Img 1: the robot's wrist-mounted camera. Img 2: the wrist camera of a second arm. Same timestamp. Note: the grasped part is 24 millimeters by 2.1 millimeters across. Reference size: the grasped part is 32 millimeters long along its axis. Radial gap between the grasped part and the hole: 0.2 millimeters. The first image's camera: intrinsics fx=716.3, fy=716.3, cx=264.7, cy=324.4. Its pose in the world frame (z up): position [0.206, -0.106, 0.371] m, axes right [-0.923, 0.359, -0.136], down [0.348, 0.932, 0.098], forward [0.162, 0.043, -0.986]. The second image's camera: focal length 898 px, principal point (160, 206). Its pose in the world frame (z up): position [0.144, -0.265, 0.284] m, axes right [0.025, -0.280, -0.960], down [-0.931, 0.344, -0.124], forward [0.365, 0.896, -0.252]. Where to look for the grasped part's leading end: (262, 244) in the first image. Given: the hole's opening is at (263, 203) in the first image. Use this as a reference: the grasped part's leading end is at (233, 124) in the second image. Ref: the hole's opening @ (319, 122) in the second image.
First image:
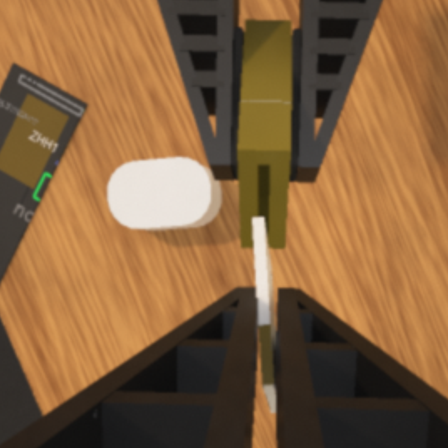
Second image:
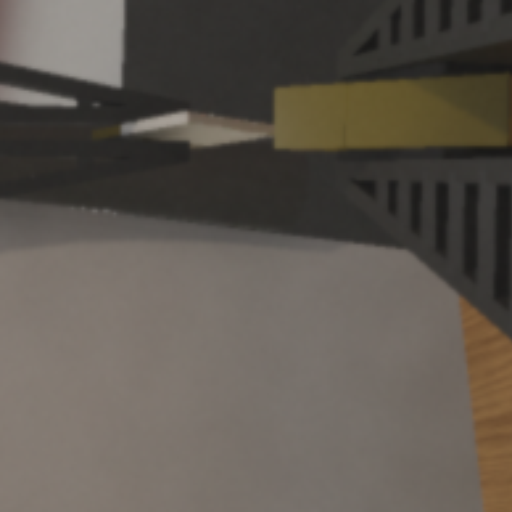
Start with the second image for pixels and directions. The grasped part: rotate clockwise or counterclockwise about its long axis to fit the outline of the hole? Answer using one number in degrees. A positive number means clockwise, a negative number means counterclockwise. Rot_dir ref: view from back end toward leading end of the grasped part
5
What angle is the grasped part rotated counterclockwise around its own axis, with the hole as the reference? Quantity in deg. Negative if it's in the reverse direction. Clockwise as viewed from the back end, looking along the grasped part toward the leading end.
5
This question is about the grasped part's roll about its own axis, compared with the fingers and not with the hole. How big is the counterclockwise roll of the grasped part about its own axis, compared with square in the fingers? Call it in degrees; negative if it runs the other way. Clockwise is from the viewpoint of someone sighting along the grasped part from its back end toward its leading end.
4
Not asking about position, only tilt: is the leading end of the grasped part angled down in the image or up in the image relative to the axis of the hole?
Up
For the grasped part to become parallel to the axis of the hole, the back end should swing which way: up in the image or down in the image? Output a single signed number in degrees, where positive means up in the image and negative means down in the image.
5
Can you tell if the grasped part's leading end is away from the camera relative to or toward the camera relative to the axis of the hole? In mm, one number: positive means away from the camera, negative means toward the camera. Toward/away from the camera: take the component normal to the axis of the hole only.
-6.2
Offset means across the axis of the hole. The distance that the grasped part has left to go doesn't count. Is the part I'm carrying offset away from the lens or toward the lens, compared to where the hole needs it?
It's offset toward the lens.
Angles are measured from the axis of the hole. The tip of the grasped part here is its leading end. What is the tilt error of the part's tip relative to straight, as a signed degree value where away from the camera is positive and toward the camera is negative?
-12°
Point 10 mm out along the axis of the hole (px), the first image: (262, 240)
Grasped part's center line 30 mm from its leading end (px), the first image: (271, 389)
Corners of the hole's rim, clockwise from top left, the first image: (257, 164), (270, 164), (268, 238), (257, 237)
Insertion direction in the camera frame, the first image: [0.02, -0.86, 0.51]
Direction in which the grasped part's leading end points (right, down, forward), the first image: [-0.06, -0.95, 0.32]
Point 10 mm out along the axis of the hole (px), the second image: (275, 123)
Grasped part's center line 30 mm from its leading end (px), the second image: (141, 139)
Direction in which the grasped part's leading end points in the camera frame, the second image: [0.63, -0.05, -0.78]
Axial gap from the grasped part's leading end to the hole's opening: 15.8 mm
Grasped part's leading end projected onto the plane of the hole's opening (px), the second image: (303, 121)
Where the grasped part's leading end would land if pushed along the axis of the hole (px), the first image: (264, 184)
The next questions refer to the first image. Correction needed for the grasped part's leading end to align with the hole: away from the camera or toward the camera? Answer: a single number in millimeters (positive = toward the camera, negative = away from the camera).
-6.2
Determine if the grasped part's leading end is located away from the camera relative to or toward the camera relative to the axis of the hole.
Toward
